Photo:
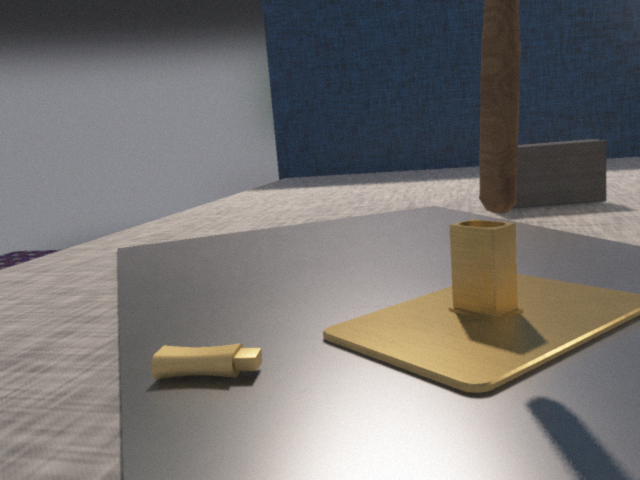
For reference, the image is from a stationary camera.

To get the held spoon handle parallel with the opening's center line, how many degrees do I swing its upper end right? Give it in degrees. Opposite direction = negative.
-3

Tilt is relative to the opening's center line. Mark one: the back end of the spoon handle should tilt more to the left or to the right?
left

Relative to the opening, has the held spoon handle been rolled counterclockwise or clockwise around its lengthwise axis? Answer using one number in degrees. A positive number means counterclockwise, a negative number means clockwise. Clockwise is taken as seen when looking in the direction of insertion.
-26

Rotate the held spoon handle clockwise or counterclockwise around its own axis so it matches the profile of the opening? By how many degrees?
26 degrees counterclockwise

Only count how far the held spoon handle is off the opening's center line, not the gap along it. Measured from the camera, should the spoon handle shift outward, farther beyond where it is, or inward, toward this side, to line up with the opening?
Outward

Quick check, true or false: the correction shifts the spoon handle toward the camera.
False

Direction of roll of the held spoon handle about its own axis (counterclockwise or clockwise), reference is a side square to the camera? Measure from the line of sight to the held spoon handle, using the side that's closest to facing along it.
counterclockwise

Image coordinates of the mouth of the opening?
[482, 223]

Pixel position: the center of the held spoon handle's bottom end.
[497, 210]

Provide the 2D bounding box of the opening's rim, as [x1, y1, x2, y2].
[459, 220, 505, 227]

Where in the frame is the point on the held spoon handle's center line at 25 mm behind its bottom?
[498, 142]

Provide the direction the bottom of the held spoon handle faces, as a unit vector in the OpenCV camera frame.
[0.05, 0.97, 0.23]

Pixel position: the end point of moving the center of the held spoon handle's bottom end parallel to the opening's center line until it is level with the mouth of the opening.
[497, 236]

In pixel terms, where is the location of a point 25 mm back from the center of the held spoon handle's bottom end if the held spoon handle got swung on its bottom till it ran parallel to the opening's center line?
[495, 142]

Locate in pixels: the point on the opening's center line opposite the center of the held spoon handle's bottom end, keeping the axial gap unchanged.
[481, 201]

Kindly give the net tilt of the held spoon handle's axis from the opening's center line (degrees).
3
